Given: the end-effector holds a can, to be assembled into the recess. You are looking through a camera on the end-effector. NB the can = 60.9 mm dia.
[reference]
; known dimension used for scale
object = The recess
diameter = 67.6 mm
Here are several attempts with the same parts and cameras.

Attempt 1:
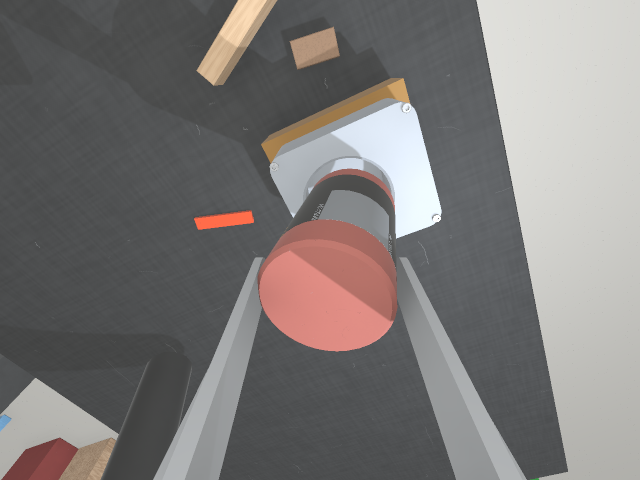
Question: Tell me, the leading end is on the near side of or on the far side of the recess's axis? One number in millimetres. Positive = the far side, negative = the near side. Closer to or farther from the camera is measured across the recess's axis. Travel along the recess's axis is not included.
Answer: -3
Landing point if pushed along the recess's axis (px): (347, 198)
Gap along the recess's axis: 24 mm

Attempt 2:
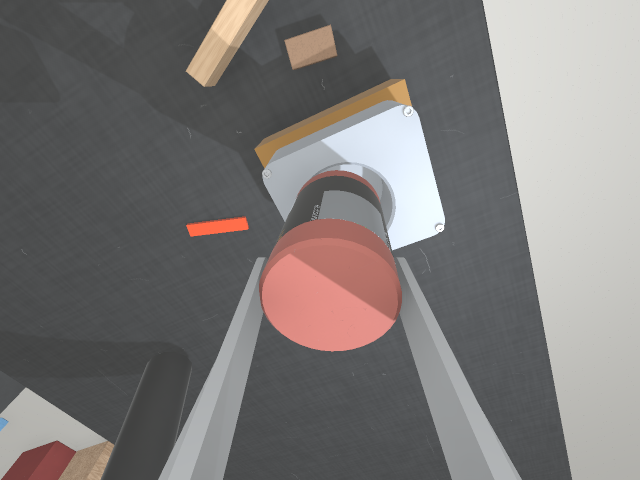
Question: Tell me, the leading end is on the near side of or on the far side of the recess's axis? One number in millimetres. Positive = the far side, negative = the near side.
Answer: -3
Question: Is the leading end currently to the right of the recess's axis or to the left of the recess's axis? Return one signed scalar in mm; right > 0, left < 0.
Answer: -7
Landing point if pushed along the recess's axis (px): (336, 208)
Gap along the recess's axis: 7 mm
